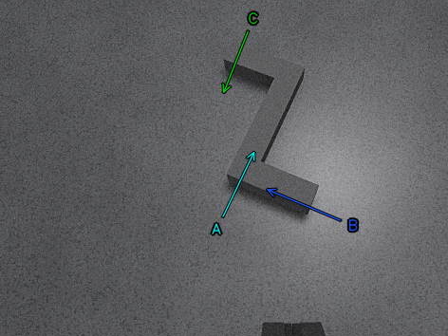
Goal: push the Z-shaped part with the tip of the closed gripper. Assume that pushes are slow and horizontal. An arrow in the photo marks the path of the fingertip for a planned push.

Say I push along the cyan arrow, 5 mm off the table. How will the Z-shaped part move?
It slides along with almost no turn.
